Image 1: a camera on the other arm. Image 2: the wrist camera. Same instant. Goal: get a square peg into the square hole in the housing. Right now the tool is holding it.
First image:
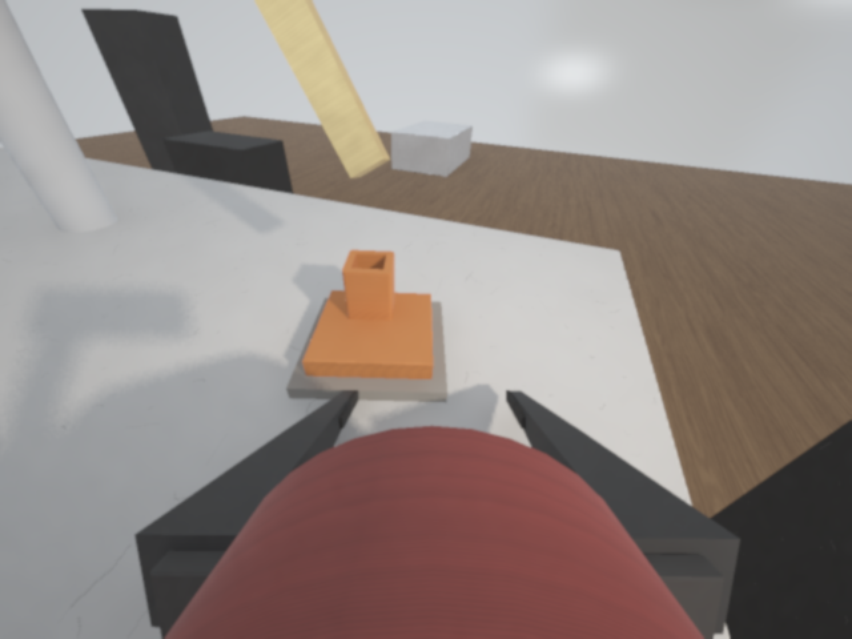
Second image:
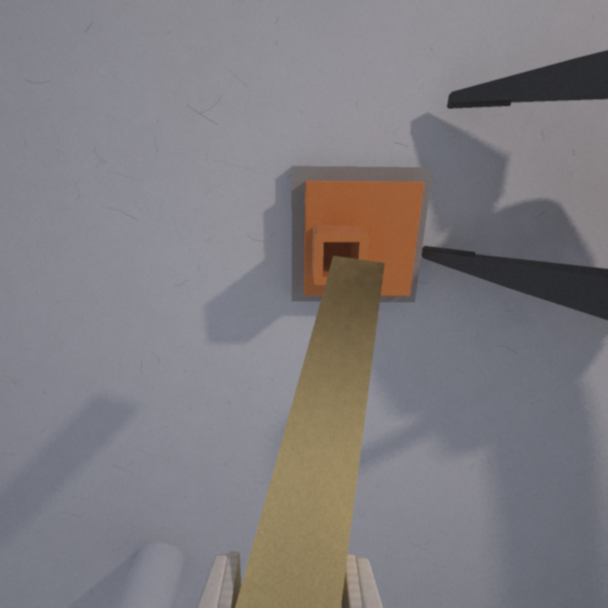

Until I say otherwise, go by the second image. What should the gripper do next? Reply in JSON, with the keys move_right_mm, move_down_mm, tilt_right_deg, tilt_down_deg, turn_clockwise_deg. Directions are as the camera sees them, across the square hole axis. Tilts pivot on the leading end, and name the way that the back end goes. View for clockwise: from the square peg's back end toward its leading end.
{"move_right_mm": -0.1, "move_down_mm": 4.2, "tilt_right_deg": 14, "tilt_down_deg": -29, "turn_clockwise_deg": -1}
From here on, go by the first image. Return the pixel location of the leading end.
(371, 168)
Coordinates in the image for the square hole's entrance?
(369, 261)
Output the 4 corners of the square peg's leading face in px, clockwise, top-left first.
(350, 177), (383, 158), (390, 159), (360, 177)
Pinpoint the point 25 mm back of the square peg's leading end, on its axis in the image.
(345, 117)
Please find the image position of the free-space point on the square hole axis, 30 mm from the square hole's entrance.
(366, 212)
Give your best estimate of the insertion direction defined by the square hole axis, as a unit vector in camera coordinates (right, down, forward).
[-0.05, 0.79, 0.62]
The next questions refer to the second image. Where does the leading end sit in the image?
(356, 277)
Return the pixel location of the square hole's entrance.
(340, 259)
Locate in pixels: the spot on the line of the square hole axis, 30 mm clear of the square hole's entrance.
(347, 273)
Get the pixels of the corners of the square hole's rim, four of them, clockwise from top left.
(323, 241), (359, 242), (357, 277), (322, 276)
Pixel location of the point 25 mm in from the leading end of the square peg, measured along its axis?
(346, 328)
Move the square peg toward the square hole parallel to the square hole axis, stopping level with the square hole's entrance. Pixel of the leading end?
(341, 251)
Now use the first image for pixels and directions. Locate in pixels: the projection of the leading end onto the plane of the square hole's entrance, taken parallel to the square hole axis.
(376, 261)
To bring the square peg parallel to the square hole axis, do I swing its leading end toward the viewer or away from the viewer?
Away
